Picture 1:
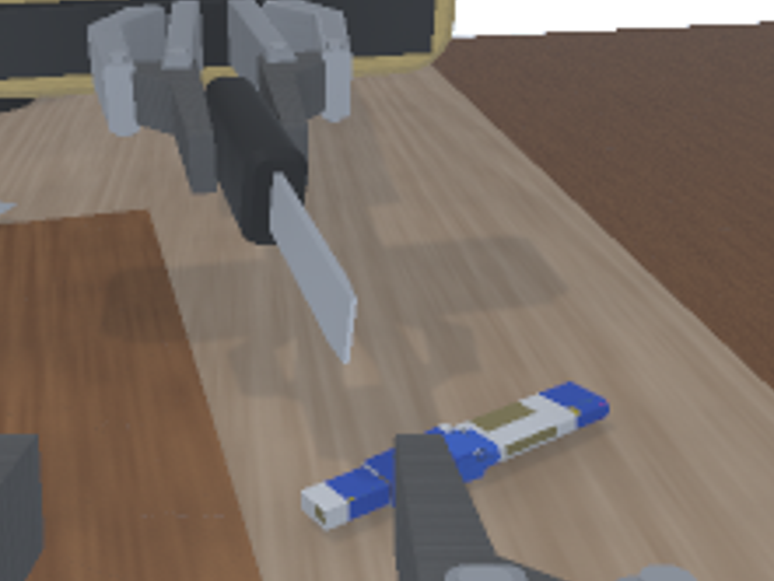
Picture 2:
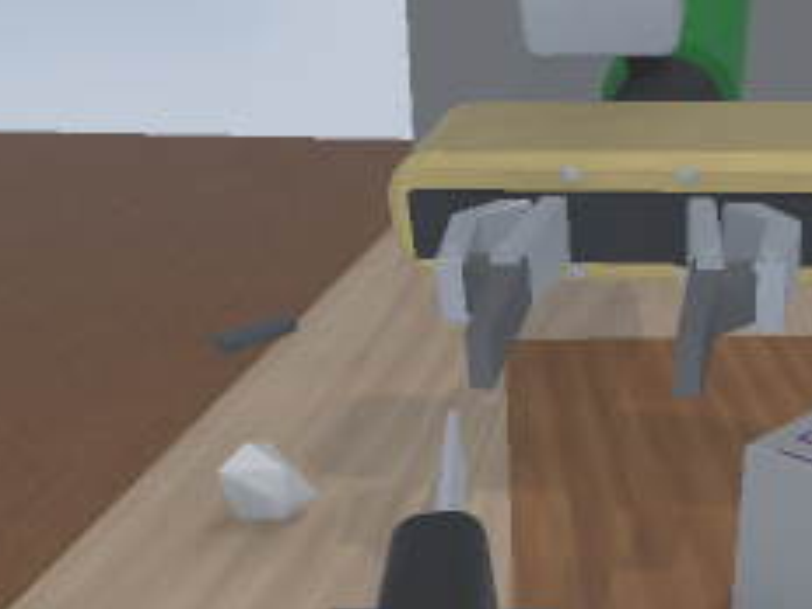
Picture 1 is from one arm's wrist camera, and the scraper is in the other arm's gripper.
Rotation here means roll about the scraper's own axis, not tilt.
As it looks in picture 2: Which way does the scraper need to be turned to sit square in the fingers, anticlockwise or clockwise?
Clockwise
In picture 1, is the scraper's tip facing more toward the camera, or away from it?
Toward
